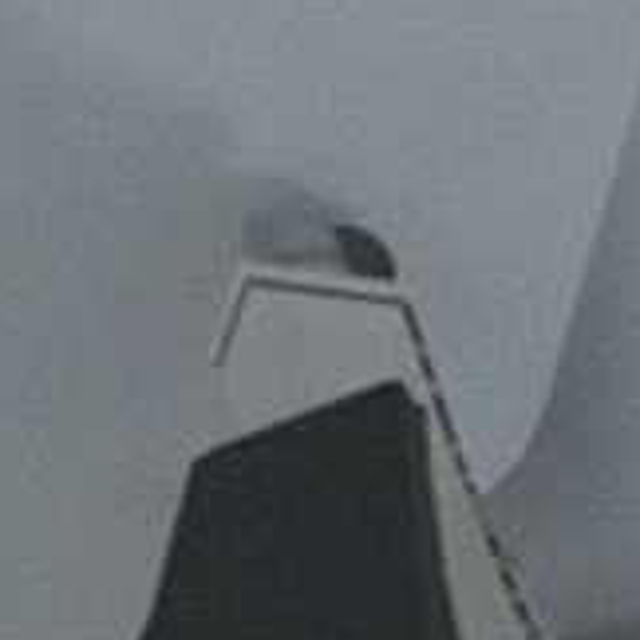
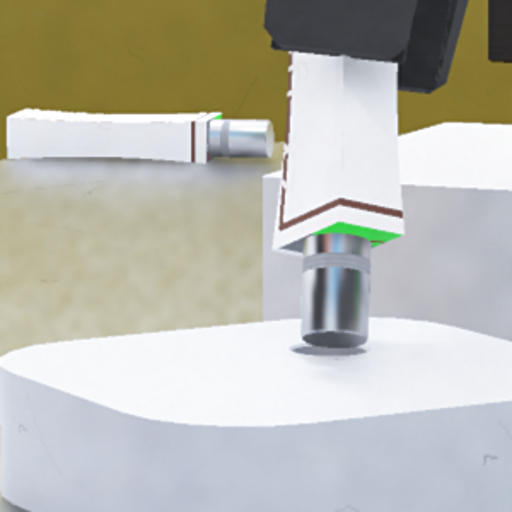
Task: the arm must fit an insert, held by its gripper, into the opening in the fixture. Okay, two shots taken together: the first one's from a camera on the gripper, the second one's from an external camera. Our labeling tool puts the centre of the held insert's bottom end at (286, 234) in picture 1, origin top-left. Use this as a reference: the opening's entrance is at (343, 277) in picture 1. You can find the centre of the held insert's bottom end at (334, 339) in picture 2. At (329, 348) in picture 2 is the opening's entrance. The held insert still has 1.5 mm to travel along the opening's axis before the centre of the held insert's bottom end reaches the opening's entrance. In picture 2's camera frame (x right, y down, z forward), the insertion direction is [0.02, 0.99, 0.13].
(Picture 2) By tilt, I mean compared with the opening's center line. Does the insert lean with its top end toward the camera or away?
away

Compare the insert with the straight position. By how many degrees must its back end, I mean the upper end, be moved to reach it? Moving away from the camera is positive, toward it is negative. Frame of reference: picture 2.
-25.3°

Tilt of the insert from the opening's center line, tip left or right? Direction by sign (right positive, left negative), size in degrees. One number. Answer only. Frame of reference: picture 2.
-1.6

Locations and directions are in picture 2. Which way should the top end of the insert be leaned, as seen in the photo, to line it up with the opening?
Left

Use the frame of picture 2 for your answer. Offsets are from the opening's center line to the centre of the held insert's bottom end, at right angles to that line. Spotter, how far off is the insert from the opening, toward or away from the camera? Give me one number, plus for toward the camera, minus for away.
+4 mm

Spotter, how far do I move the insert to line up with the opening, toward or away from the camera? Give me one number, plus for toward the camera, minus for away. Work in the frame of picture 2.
-4 mm
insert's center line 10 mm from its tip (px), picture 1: (320, 340)
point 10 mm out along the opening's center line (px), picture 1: (330, 329)
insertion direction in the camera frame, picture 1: [0.06, -0.12, 0.99]
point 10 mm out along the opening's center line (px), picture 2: (329, 226)
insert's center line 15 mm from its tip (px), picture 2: (339, 160)
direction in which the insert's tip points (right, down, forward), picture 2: [-0.08, 0.95, -0.30]
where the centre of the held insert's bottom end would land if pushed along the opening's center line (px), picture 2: (334, 358)
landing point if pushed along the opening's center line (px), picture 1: (288, 227)

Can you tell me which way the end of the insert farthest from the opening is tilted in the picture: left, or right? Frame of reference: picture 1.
Right

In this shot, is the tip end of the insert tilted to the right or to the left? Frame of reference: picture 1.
It's tilted to the left.

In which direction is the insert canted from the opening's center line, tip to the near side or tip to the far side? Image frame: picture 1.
near side

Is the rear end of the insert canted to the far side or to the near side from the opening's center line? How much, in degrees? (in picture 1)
15.3° to the far side

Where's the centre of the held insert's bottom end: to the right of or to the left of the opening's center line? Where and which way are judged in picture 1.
left

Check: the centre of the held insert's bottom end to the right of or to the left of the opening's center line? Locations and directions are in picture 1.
left
